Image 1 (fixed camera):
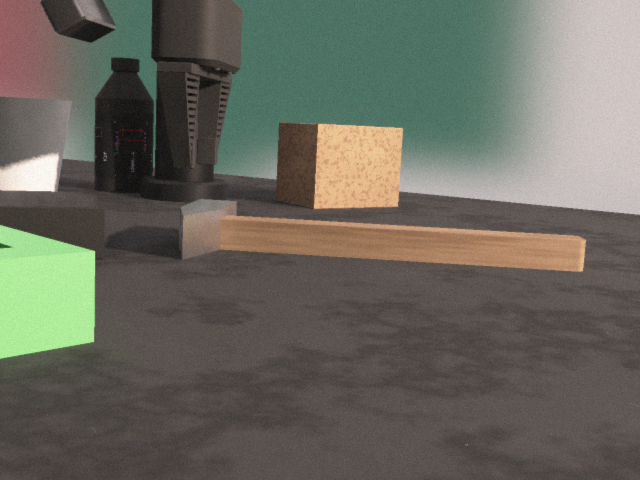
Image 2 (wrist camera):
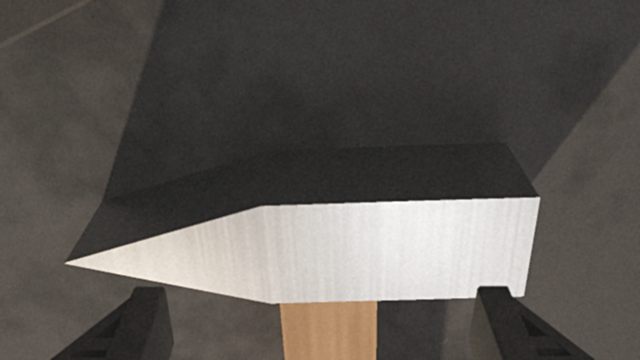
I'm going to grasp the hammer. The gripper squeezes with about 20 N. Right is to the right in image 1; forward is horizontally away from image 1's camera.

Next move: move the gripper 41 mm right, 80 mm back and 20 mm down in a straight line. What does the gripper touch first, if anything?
Nothing
